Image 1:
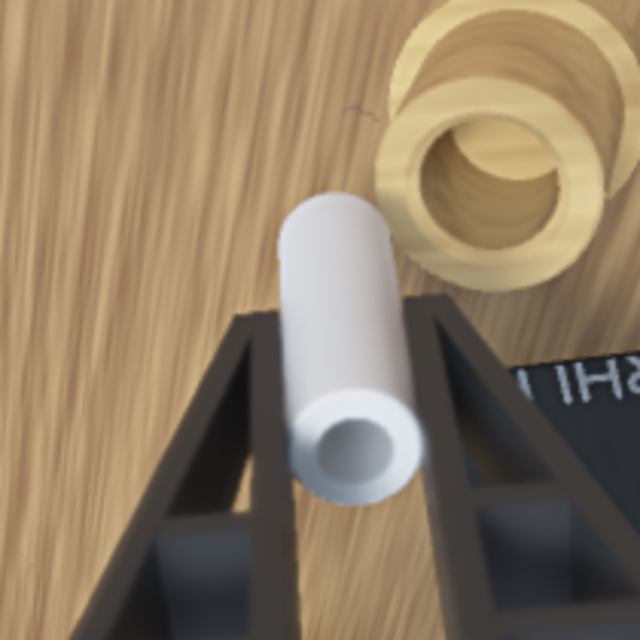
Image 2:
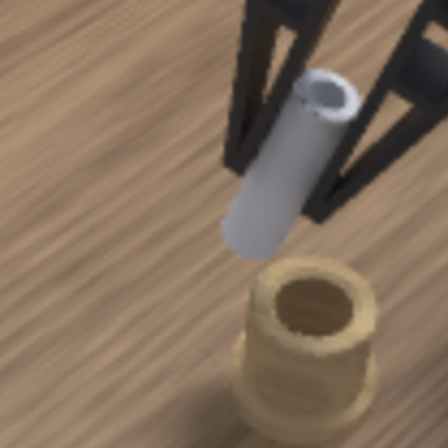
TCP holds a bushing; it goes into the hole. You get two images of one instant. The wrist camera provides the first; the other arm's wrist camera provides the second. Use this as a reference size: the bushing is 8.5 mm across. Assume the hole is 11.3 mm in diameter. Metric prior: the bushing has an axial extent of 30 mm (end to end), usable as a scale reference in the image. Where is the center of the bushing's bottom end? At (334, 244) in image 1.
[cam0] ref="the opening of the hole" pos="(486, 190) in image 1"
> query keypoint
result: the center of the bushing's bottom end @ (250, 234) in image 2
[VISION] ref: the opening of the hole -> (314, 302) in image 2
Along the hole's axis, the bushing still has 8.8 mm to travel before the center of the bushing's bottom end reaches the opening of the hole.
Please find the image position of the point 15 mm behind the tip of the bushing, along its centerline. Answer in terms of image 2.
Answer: (288, 167)
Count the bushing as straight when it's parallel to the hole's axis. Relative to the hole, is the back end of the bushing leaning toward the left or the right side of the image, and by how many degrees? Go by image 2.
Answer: Toward the right side, 16 degrees
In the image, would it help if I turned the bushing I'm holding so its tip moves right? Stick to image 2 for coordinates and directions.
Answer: Yes
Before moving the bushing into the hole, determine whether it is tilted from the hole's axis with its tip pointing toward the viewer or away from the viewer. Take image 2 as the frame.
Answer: Away
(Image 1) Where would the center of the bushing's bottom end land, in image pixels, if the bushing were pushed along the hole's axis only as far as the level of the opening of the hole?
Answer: (360, 194)
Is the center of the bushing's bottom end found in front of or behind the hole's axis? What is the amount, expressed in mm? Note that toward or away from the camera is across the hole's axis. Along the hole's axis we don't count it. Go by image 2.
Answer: 3 mm behind
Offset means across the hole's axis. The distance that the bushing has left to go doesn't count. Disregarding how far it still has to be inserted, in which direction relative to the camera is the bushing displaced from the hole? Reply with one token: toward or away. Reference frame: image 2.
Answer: away
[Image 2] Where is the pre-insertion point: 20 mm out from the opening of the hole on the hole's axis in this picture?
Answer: (330, 199)
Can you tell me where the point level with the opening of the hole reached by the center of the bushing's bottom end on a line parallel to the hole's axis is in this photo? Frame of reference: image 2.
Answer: (246, 278)
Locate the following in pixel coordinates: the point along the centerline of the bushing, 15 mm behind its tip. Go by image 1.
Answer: (344, 339)
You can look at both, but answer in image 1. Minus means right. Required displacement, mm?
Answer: -9 mm
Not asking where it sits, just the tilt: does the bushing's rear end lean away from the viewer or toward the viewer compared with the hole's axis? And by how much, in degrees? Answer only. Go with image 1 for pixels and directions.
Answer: 8° toward
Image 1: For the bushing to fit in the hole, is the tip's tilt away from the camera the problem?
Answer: Yes
